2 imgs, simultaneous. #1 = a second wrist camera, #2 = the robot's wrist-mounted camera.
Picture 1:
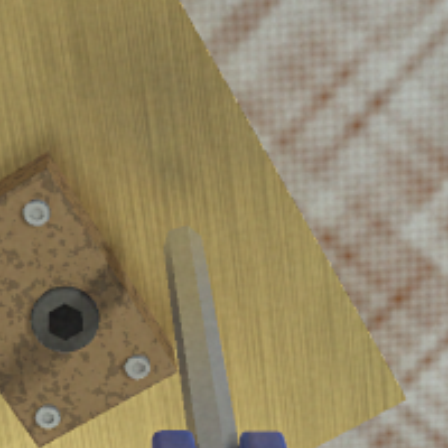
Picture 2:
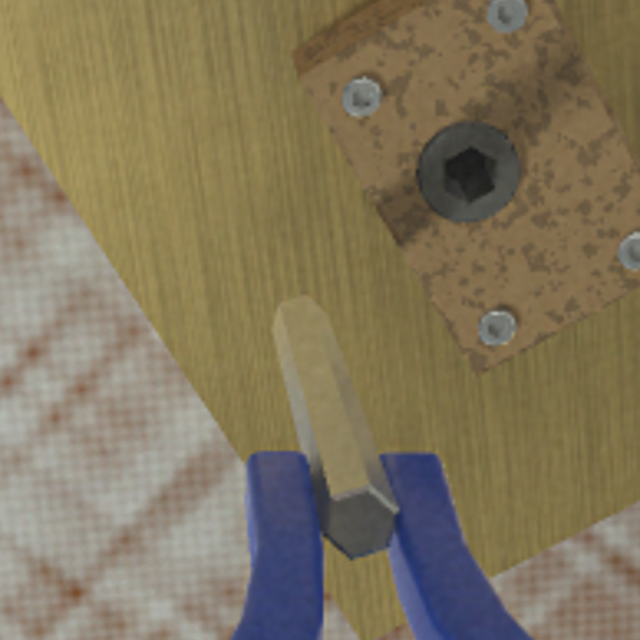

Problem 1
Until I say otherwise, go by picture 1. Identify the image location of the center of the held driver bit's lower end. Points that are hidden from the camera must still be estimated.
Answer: [182, 241]

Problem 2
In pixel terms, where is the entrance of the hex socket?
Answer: [64, 322]

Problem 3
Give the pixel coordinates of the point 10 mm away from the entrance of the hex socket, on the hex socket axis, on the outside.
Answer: [64, 343]

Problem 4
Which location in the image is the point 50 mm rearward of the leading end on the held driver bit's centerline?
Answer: [208, 412]

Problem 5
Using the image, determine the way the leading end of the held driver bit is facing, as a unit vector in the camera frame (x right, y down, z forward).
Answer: [-0.03, -0.54, 0.84]

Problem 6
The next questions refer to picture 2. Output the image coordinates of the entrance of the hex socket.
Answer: [470, 175]

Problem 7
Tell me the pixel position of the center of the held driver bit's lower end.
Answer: [299, 321]

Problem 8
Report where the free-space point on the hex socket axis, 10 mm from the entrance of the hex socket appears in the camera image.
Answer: [483, 203]

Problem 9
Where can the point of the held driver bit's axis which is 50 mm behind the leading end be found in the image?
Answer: [334, 437]

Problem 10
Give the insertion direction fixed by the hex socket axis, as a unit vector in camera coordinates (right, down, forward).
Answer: [-0.02, -0.39, 0.92]

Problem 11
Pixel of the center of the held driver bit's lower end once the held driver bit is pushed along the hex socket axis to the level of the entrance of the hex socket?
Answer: [296, 306]

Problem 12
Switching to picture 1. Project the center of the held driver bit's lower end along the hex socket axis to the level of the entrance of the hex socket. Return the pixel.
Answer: [180, 232]

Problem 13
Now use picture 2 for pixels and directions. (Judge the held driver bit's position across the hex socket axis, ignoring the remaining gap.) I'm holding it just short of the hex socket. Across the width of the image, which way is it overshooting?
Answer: To the left.

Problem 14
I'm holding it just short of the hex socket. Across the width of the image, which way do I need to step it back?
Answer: To the right.

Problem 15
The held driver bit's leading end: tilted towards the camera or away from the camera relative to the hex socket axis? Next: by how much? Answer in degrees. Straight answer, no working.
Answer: Away, 10°

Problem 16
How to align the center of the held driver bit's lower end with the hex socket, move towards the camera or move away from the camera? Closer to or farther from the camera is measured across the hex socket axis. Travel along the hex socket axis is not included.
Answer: Towards

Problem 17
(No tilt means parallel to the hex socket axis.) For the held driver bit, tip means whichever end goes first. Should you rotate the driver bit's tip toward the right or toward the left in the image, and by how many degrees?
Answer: Toward the right, 3°

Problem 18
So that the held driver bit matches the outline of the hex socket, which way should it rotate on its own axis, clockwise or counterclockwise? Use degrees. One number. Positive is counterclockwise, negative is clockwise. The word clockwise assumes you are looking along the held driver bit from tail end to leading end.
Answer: +14

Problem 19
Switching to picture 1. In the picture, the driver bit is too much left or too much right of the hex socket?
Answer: Too much right

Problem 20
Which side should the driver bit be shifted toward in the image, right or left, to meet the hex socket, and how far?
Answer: Left, 21.9 mm
